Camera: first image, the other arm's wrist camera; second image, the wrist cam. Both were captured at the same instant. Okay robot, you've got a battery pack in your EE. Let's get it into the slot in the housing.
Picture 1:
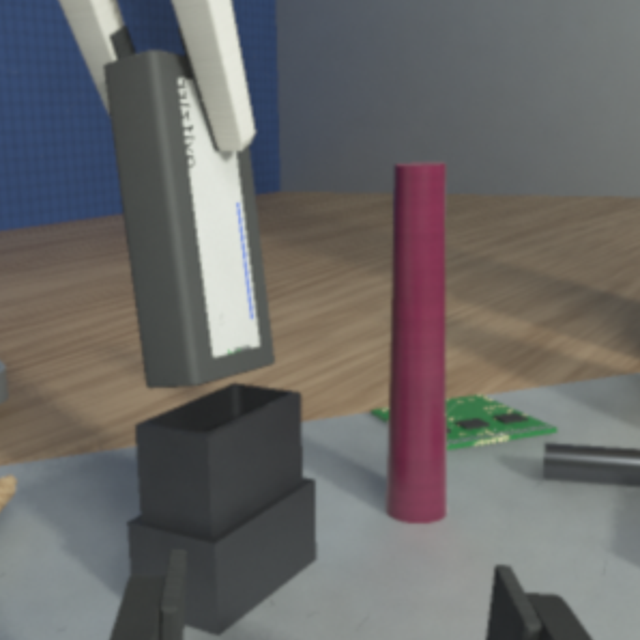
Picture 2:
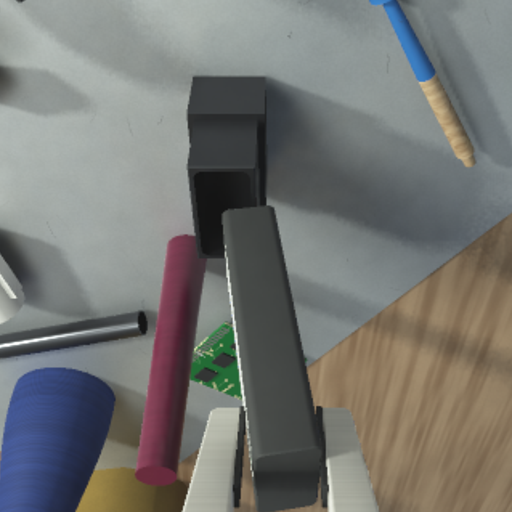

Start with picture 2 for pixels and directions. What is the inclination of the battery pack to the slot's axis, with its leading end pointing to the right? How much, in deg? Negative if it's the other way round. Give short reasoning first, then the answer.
Leading end at (249, 244)
50 mm back along its center line: (276, 411)
If it were straight, that would be at (242, 405)
The difference has a component of 35.2 px to the right
At about 4.37 px/mm, that's 35.2 / 4.37 = 8.1 mm
Its back end leans asin(8.1 / 50) = 9° that way, so its leading end points to the left
Answer: -9
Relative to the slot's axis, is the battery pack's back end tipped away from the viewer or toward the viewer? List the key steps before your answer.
If it were straight, the battery pack would be seen about 47° from end-on
It's seen about 51° from end-on
Its back end leans 51 - 47 = 4° away from the viewer, so its leading end points toward the viewer
Answer: Away
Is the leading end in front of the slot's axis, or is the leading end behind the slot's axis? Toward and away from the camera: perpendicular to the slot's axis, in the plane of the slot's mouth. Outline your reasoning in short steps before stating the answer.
Picture 2: leading end at (249, 244), slot at (224, 215)
Picture 1: leading end at (213, 375), slot at (221, 406)
Let g be the gap along the axis, d the offset away from picture 2's camera, and s the offset to the right in picture 2
s ≈ 7.5 mm
In picture 2 it looks 7.5 mm out along the axis: 0.7 g + 0.71 d - 0.02 s = 7.5
In picture 1 it looks 6.8 mm out along the axis: 0.96 g + 0.22 d + 0.18 s = 6.8
Solving: g = 4.1 mm, d = 6.7 mm
Answer: Behind
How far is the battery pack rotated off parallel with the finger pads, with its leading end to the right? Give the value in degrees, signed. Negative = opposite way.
-9
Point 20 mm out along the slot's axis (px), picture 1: (217, 312)
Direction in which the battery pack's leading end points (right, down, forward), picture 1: [0.12, 0.99, 0.10]
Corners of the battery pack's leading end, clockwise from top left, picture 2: (221, 209), (274, 203), (274, 275), (227, 281)
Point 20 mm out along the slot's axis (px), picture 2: (219, 270)
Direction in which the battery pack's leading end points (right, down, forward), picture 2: [-0.15, -0.70, 0.69]
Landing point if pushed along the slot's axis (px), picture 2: (250, 233)
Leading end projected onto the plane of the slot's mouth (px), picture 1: (214, 394)
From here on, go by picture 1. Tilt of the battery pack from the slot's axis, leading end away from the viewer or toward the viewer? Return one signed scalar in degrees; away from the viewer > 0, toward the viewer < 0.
-9
